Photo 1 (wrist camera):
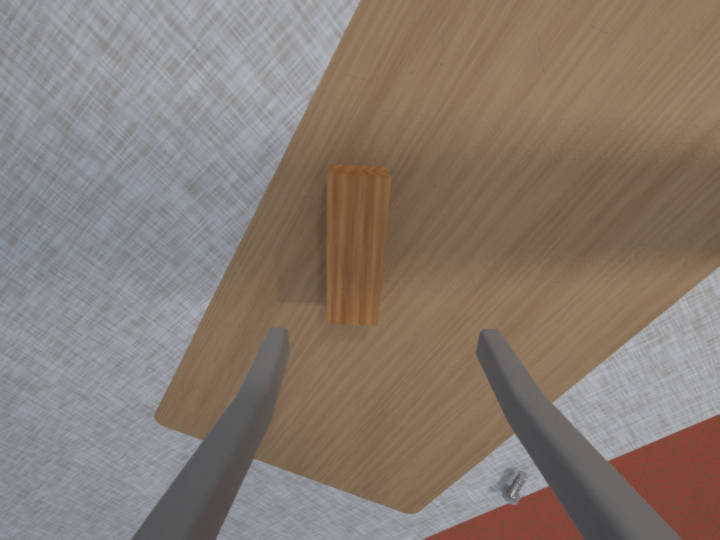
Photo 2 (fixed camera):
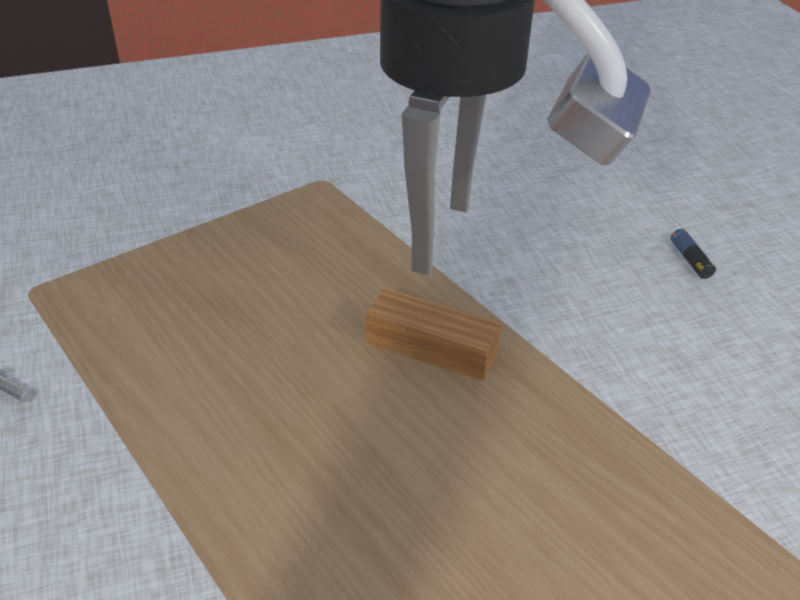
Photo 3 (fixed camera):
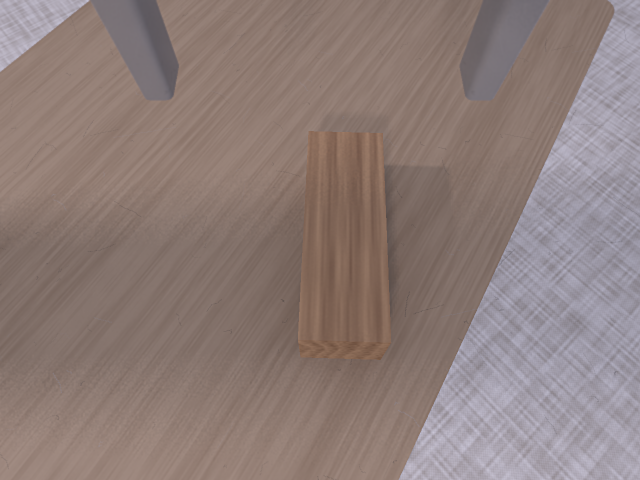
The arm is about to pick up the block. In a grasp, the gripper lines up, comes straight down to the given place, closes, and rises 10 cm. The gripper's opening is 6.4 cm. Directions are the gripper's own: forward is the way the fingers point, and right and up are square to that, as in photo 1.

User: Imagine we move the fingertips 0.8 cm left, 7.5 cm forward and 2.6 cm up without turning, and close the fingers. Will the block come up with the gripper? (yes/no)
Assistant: no

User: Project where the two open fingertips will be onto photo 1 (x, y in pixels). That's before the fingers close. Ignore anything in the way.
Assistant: (295, 204) and (422, 206)

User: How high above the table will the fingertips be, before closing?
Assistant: 3.1 cm

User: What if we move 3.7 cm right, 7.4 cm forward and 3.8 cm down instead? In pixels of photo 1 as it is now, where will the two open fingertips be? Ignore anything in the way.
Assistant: (380, 312) and (489, 312)

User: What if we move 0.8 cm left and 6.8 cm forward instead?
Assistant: (298, 257) and (421, 258)
